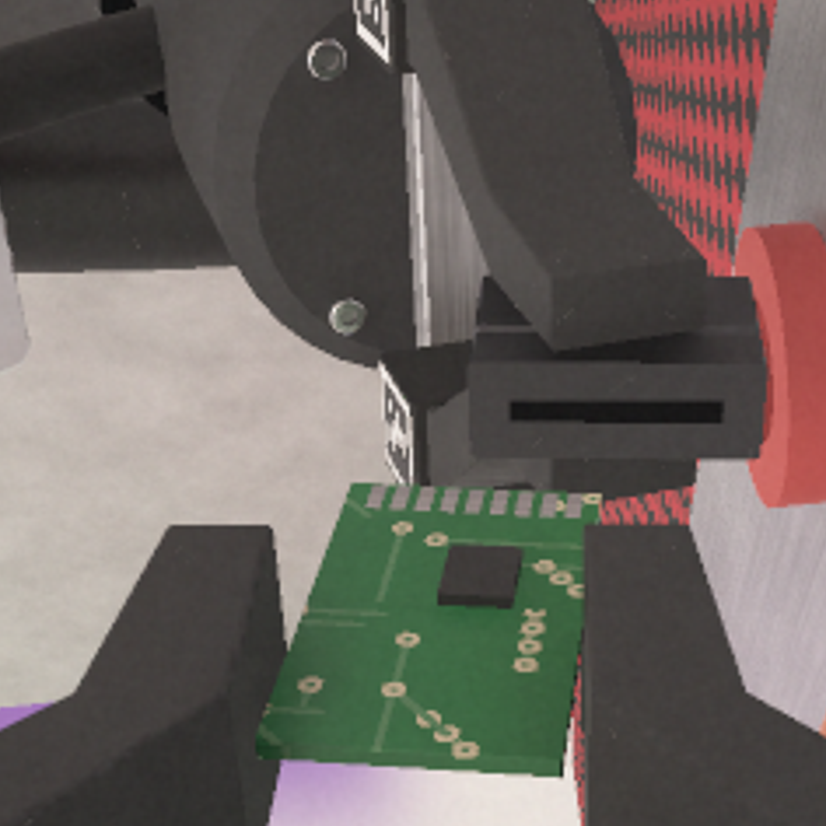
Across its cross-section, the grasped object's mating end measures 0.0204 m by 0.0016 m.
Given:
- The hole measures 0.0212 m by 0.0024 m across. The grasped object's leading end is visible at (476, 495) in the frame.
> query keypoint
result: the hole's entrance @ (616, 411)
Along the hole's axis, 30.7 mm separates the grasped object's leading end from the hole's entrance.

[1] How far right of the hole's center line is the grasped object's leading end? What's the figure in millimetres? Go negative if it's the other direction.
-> -12
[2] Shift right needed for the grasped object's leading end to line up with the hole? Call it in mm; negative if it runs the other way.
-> 12
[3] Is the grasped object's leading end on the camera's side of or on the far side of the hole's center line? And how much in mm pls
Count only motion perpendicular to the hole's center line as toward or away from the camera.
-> camera's side, 7 mm
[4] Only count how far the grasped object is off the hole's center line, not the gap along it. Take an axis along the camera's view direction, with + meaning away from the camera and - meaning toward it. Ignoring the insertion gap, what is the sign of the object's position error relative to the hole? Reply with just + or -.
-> -
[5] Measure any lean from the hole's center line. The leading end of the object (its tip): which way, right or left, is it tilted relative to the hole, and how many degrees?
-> Right, 4°
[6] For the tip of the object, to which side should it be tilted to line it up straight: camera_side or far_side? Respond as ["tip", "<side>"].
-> ["tip", "far_side"]
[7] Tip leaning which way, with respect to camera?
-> Toward the camera.
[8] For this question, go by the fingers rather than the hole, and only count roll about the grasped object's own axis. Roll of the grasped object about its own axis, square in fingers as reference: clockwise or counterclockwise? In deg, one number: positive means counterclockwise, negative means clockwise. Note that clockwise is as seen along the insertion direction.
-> 0
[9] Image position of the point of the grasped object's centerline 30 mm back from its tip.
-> (415, 729)
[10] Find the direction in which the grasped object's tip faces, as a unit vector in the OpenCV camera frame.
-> [0.11, -0.61, 0.79]
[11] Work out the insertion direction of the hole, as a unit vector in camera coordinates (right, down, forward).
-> [0.04, -0.59, 0.81]
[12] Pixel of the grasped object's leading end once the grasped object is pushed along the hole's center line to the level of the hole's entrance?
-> (496, 338)
